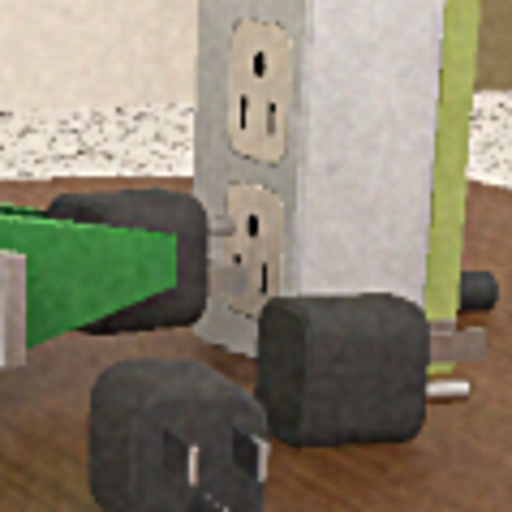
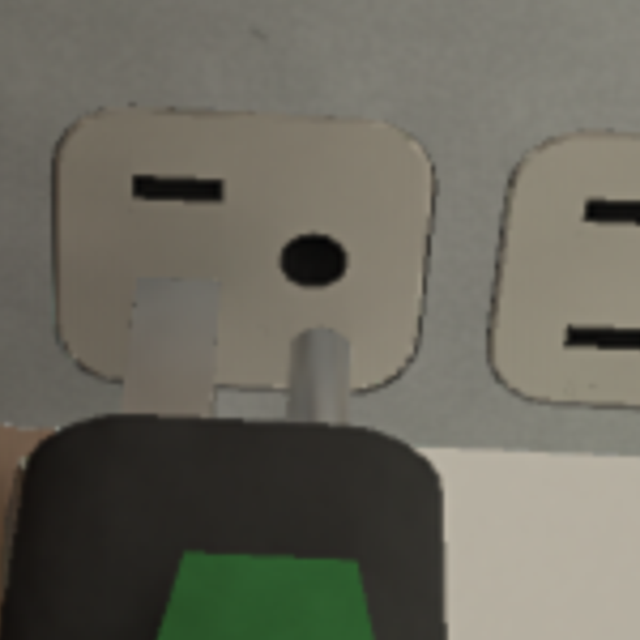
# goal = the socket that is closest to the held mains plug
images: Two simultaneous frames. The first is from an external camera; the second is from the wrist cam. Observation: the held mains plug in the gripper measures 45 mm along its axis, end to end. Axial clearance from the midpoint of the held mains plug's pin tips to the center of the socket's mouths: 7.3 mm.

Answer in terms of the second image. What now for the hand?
Tilt the held mains plug's back end 11° toward the viewer, pivoting on its leading end. Shift the held mains plug 0.8 mm to the left and 2.3 mm toward the viewer. Then slide it straight in.
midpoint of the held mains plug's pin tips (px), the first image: [229, 251]
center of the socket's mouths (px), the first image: [251, 252]
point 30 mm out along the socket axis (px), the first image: [138, 257]
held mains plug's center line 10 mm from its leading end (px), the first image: [197, 254]
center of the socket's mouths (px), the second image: [240, 257]
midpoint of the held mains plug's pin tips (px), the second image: [244, 338]
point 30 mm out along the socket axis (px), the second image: [220, 528]
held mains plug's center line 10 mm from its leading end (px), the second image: [237, 445]
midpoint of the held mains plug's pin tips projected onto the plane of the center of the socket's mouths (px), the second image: [248, 280]
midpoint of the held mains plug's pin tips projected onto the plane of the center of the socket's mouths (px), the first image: [256, 250]

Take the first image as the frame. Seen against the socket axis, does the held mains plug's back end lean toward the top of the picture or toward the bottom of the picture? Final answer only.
down
